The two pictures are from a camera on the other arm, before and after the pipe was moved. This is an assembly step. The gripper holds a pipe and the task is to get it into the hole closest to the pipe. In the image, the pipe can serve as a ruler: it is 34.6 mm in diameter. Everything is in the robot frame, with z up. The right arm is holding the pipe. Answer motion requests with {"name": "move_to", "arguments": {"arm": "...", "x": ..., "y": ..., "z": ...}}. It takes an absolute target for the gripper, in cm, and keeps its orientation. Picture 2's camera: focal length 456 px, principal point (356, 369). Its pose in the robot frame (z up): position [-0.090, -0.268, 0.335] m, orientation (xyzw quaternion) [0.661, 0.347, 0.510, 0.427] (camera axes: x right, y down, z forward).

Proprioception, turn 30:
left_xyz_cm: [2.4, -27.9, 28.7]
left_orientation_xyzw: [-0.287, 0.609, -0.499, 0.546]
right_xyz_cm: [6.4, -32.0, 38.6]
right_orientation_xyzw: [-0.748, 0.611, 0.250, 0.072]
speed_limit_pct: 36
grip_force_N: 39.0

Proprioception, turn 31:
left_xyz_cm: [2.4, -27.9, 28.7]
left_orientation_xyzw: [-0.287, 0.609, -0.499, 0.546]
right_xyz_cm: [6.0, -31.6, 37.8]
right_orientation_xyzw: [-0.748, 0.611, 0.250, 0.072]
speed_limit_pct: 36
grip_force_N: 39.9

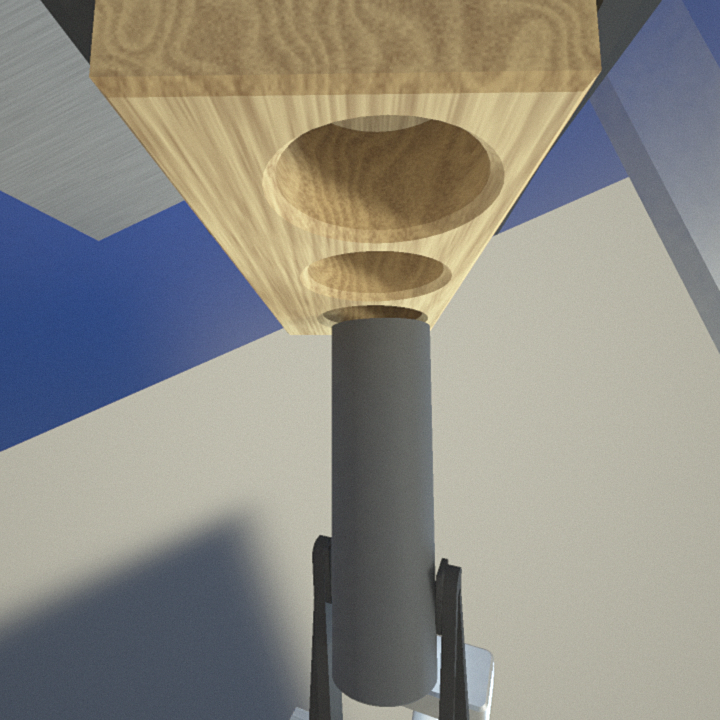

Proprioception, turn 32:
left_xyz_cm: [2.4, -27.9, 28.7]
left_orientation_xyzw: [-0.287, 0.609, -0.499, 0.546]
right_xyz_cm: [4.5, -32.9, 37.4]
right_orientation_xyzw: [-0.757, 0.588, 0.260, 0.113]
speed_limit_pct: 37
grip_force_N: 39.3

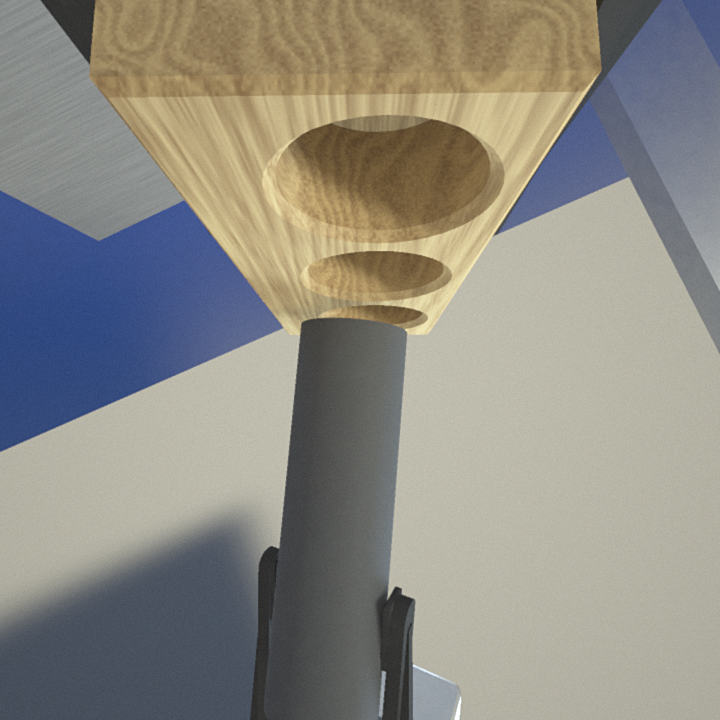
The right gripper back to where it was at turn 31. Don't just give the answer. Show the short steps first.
Now at [4.5, -32.9, 37.4]
Move by [1.5, 1.3, 0.4]
x: 4.5 + 1.5 = 6.0
y: -32.9 + 1.3 = -31.6
z: 37.4 + 0.4 = 37.8
So: {"name": "move_to", "arguments": {"arm": "right", "x": 6.0, "y": -31.6, "z": 37.8}}

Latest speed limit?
37%

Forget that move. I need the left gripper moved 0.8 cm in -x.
{"name": "move_to", "arguments": {"arm": "left", "x": 1.6, "y": -27.9, "z": 28.7}}
